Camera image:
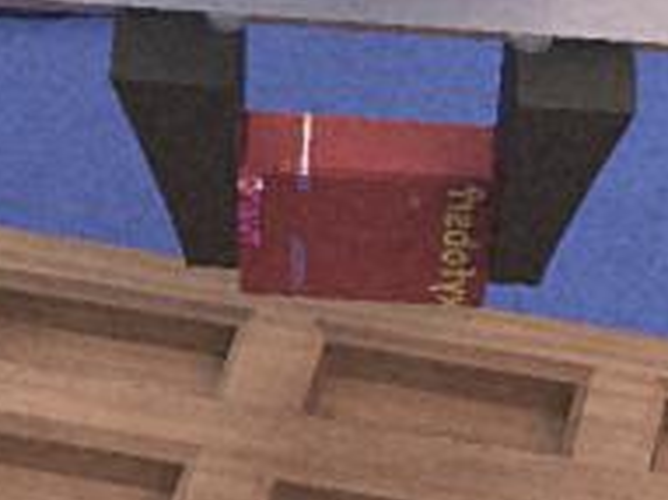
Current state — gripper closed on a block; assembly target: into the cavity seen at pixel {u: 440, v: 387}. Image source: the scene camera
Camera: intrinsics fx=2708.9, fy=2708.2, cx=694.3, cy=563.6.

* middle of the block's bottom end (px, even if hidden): [363, 274]
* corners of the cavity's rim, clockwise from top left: [324, 330], [578, 373], [558, 446], [299, 402]
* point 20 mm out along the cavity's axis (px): [438, 281]
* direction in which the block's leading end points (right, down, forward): [-0.14, 0.55, 0.83]
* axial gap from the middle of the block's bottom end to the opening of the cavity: 12.6 mm
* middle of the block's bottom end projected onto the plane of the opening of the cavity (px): [366, 340]
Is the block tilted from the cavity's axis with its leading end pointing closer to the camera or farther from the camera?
farther
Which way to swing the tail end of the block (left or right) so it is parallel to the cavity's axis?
left
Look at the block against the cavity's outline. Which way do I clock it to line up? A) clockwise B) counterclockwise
A
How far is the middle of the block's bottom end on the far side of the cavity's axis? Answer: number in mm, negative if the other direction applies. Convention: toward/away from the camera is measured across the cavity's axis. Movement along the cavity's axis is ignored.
9.1
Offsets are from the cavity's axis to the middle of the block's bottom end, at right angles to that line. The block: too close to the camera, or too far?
Too far
